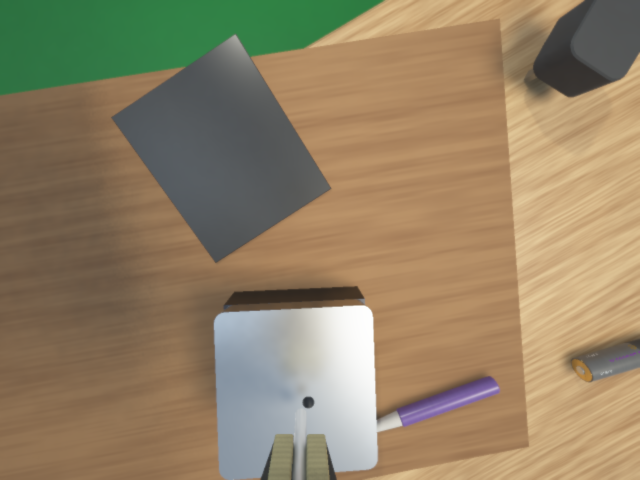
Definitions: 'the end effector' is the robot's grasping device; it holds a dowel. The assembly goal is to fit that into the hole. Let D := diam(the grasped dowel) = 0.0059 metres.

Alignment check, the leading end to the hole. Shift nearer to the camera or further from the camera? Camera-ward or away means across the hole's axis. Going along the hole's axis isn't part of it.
Further
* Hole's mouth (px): (308, 402)
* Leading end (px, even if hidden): (301, 413)
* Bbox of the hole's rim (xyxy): [302, 396, 314, 408]
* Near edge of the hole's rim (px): (308, 396)
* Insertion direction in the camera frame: [-0.05, 0.01, 1.00]
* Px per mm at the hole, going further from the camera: 1.7
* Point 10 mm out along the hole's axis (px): (308, 412)
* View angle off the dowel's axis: 31°
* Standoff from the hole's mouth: 12.1 mm
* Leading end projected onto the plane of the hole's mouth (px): (301, 400)
